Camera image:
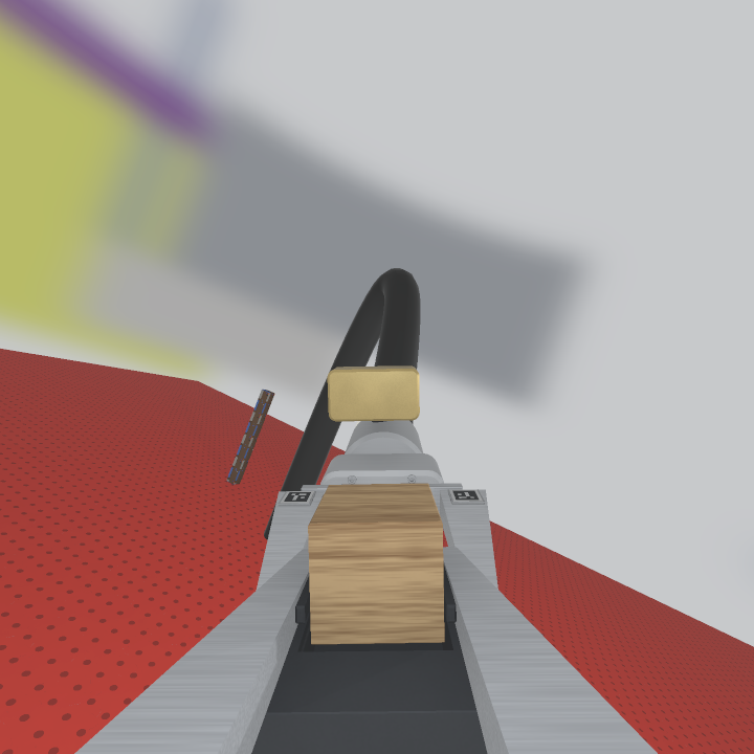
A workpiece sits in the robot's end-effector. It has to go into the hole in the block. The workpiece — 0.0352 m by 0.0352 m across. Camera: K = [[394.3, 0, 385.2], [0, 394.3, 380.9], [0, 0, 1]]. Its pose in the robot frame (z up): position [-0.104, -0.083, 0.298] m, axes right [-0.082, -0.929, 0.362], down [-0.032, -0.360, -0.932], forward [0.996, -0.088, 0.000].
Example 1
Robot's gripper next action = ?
It's lined up and straight, so push it straight in.
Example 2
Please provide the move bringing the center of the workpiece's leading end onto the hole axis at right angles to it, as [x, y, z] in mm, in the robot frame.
[0.7, 0.5, -0.2]
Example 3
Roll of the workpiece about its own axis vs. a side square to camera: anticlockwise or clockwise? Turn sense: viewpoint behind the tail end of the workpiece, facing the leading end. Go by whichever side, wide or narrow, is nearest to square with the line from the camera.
clockwise
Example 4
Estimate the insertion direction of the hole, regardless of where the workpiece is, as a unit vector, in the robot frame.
[0.00, -0.38, -0.93]
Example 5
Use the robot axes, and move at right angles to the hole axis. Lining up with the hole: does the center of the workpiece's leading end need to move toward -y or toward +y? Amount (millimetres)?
0 mm
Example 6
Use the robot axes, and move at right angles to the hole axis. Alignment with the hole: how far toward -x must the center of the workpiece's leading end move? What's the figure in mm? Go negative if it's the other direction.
-1
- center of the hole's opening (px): [377, 604]
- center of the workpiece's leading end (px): [379, 604]
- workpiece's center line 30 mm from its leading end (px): [377, 508]
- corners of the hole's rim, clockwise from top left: [323, 571], [434, 570], [453, 650], [297, 651]
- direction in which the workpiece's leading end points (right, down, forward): [0.02, 1.00, 0.03]
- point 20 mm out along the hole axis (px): [376, 540]
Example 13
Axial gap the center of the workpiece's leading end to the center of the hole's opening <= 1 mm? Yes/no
yes
